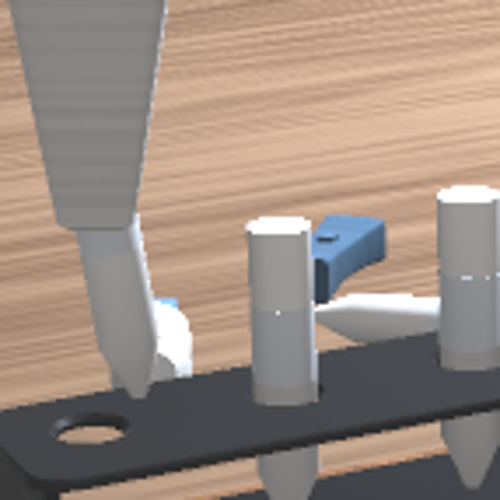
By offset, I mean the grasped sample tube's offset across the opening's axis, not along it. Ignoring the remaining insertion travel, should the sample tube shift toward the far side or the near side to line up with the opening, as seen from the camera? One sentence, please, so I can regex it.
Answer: It should shift toward the near side.
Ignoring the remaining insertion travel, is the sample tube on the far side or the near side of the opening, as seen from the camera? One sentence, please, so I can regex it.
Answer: It is on the far side.
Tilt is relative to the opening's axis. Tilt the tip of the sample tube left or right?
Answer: Left
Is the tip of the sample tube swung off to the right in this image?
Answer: Yes.
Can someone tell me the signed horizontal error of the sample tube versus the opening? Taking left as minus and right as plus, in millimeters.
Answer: +9.0 mm
